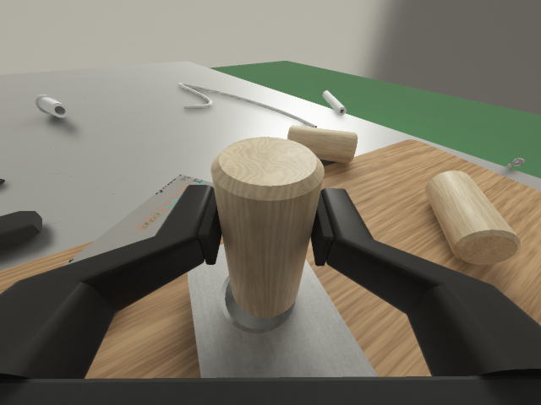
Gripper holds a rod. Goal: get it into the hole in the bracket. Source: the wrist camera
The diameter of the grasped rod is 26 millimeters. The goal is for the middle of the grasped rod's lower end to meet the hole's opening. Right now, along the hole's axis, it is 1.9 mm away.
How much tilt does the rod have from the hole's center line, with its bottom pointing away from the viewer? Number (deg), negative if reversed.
0
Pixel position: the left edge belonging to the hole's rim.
[225, 292]
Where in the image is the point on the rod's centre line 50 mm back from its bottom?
[267, 182]
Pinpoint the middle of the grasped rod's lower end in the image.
[265, 285]
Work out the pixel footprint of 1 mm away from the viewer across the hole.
2.4
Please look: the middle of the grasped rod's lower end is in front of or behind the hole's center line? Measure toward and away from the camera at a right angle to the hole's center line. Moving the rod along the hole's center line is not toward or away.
Behind
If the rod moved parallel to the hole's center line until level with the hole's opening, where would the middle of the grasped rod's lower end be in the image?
[265, 288]
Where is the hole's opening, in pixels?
[258, 292]
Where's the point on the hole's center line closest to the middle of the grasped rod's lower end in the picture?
[258, 289]
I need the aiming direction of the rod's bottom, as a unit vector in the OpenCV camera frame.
[-0.04, 0.76, 0.65]
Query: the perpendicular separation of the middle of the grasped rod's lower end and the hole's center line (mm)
3 mm
